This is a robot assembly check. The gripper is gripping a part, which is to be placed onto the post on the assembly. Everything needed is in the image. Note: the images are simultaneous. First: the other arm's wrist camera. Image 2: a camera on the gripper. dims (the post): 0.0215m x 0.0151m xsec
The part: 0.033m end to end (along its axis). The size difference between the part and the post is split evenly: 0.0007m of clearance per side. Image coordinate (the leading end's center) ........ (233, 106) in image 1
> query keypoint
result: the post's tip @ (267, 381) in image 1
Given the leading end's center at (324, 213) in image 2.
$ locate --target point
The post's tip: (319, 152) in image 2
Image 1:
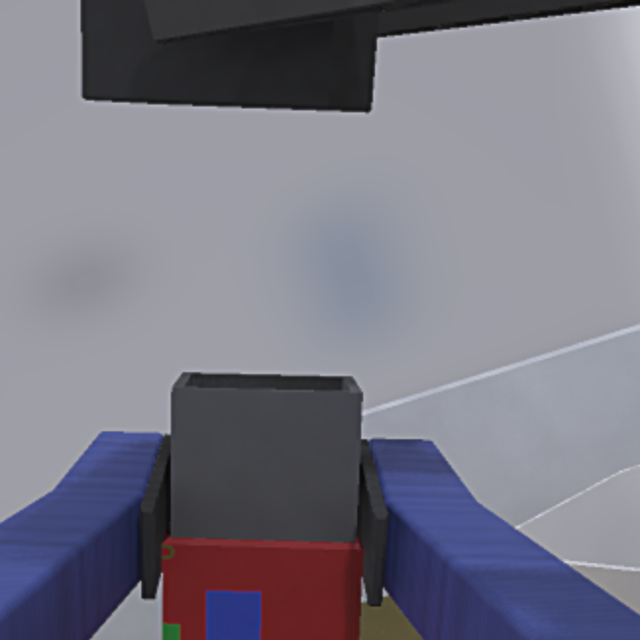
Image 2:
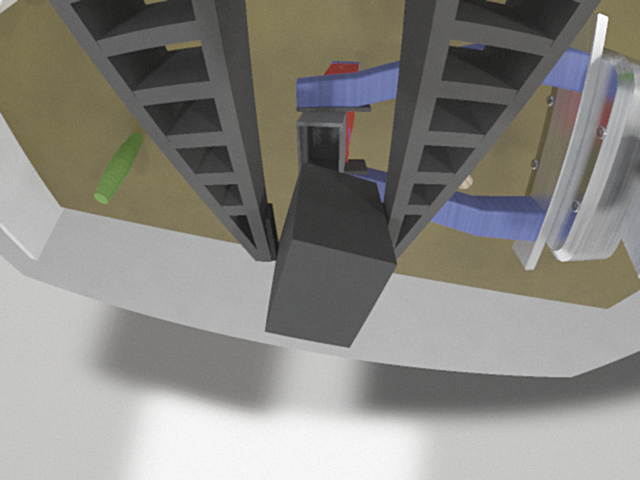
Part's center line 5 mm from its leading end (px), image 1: (235, 56)
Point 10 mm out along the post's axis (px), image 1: (269, 296)
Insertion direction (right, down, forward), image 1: [-0.02, 0.98, 0.21]
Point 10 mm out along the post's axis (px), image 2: (315, 165)
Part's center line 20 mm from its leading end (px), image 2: (324, 260)
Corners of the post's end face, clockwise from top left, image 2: (296, 122), (342, 123), (341, 181), (298, 179)
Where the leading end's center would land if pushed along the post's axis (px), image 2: (335, 165)
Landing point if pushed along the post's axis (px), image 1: (228, 386)

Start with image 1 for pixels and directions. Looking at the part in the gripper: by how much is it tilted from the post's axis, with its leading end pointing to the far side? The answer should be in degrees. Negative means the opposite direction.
7

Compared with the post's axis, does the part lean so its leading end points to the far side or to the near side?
Far side

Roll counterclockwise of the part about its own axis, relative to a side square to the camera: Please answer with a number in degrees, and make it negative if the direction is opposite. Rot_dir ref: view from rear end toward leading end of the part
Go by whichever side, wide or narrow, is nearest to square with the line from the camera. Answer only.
-19

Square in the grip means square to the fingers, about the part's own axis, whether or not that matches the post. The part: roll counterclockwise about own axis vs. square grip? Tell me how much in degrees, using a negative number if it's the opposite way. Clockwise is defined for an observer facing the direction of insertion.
-17

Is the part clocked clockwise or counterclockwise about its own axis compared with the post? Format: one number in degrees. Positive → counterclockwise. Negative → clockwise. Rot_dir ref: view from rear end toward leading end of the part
-17

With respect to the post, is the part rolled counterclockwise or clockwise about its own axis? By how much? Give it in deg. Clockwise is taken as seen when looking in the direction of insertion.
17 degrees clockwise

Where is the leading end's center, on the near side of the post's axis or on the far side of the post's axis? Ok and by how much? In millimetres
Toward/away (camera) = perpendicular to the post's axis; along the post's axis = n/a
5.4 mm to the near side

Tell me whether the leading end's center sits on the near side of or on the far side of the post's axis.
Near side

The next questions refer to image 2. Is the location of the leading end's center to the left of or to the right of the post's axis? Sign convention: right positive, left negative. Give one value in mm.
6.4
